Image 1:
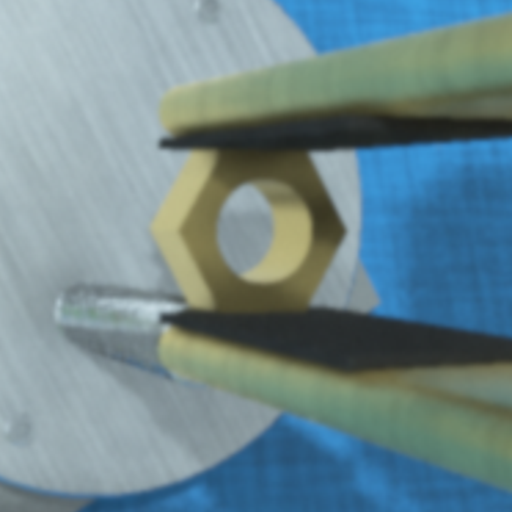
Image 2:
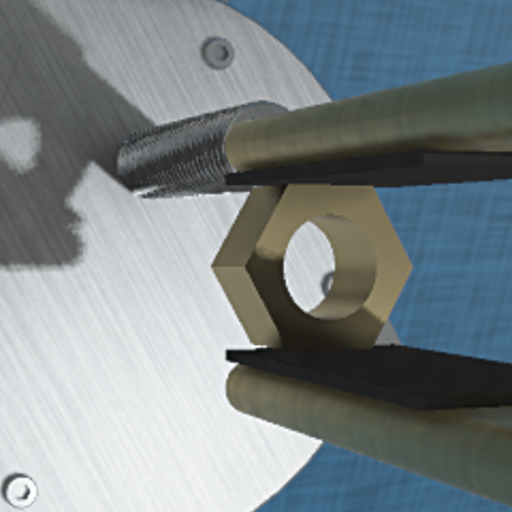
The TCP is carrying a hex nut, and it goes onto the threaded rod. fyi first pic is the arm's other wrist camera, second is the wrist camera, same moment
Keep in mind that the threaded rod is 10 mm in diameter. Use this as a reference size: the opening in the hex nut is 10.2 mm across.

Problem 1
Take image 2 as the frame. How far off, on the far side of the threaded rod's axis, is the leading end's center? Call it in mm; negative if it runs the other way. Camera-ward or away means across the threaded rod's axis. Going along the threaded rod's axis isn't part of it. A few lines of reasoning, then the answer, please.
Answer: Image 2: leading end at (291, 266), threaded rod at (266, 144)
Image 1: leading end at (230, 228), threaded rod at (202, 344)
Let g be the gap along the axis, d the offset away from image 2's camera, and s the offset downward in image 2
s ≈ 13.0 mm
In image 2 it looks 0.5 mm out along the axis: 0.41 g + 0.9 d - 0.11 s = 0.5
In image 1 it looks -0.3 mm out along the axis: 0.42 g - 0.85 d - 0.3 s = -0.3
Solving: g = 6.7 mm, d = -0.9 mm
Answer: -0.9
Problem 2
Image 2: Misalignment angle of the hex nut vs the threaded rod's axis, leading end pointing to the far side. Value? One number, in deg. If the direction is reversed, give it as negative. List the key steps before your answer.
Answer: If it were straight, the hex nut would be seen about 25° from end-on
It's seen about 27° from end-on
Its tail end leans 27 - 25 = 2° to the far side, so its leading end points to the near side
Answer: -2
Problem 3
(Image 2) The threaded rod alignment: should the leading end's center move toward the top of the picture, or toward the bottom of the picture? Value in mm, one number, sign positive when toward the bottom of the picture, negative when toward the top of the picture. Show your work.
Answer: Leading end at (291, 266), threaded rod at (266, 144)
Gap along the axis ≈ 6.6 mm
Pushed straight on, it lands at (265, 264)
Its miss has a component of 119.6 px toward the bottom of the picture
Scale that way ≈ 9.19 px/mm
Offset = 119.6 / 9.19 = 13.0 mm
Answer: -13.0
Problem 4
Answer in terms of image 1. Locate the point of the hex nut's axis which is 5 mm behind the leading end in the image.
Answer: (250, 229)
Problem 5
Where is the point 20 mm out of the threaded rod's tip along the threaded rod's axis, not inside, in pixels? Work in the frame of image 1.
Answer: (289, 368)
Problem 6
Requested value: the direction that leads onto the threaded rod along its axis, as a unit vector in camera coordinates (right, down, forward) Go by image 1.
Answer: [-0.32, 0.00, 0.95]
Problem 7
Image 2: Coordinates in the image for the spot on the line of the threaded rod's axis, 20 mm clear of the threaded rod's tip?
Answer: (354, 130)
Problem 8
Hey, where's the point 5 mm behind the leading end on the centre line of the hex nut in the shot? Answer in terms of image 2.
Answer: (313, 266)
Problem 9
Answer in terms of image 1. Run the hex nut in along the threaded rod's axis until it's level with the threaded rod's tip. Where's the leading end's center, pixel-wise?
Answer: (204, 226)
